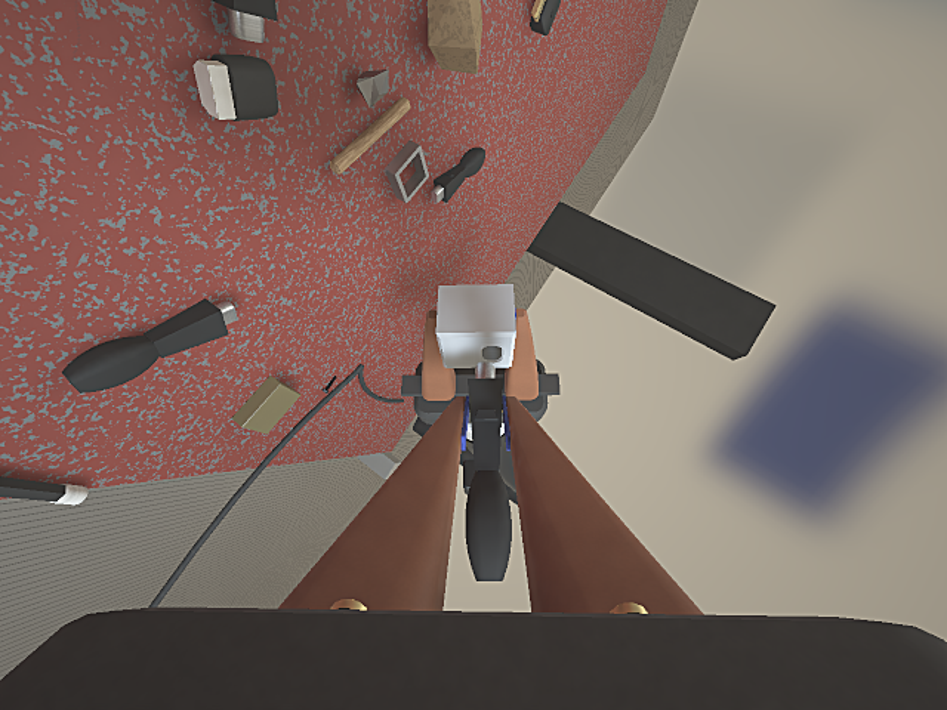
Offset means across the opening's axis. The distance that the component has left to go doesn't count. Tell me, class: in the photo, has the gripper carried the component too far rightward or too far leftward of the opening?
It has carried it too far leftward.

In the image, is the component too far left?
Yes

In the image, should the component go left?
No
